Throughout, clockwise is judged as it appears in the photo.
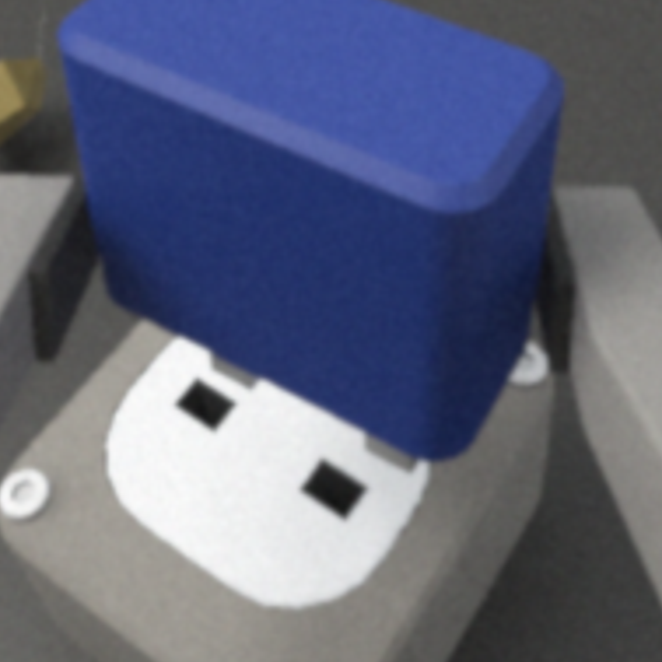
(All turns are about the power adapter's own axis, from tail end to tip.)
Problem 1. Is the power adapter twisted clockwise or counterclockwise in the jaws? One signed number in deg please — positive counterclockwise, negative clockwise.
-29
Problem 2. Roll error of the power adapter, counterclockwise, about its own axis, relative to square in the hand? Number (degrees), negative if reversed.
-29
